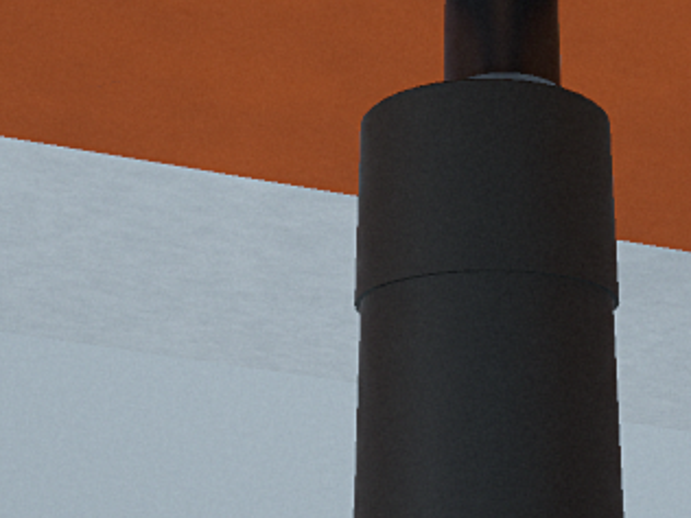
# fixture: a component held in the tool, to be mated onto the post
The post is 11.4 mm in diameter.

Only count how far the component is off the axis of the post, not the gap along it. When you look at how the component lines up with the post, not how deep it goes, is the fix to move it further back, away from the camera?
Yes
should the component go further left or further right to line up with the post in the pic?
further right
